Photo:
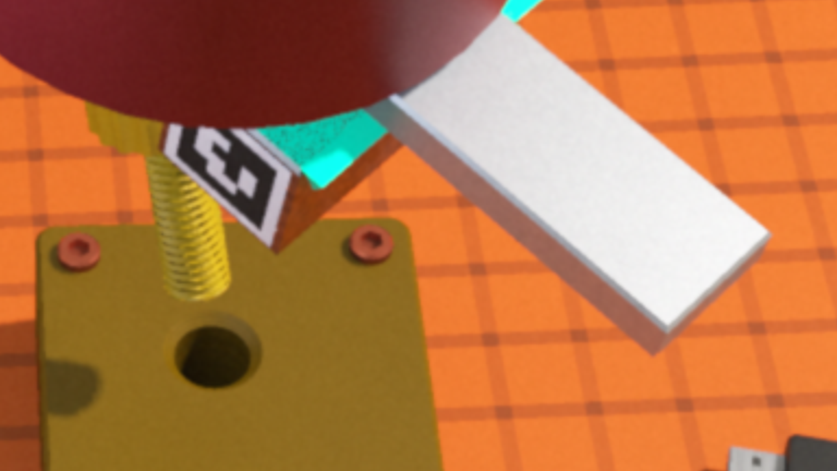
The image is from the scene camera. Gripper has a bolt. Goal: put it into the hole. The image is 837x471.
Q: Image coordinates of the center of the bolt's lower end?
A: (198, 284)

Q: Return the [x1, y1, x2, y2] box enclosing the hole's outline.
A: [174, 319, 251, 382]

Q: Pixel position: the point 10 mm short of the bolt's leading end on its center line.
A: (187, 215)

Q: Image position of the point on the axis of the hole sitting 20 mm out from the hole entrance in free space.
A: (219, 253)

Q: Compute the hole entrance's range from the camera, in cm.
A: 38.9 cm

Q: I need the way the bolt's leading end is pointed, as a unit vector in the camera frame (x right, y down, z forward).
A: [0.20, 0.83, 0.53]

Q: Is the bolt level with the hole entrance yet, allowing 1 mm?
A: No

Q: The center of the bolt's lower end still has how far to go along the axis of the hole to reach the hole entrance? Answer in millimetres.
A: 17.7 mm

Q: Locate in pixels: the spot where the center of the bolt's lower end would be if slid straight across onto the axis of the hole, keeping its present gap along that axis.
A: (218, 265)

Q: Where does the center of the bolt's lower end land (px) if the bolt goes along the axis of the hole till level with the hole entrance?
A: (192, 369)

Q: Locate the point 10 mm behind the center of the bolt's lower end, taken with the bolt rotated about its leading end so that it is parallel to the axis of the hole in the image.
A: (201, 233)

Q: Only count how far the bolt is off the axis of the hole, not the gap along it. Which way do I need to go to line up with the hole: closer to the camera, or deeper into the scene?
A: Deeper into the scene.

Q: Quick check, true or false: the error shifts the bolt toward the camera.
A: True

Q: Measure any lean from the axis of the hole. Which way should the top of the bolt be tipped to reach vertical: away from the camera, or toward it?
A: toward

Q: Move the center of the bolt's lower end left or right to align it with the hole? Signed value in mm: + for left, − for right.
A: -2.3

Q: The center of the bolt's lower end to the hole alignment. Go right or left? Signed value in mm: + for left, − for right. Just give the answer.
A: -2.3

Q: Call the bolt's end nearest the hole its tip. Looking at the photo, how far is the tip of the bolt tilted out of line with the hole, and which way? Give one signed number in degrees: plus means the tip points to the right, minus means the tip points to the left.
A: 10°

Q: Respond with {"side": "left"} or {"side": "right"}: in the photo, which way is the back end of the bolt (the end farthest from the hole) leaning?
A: {"side": "left"}
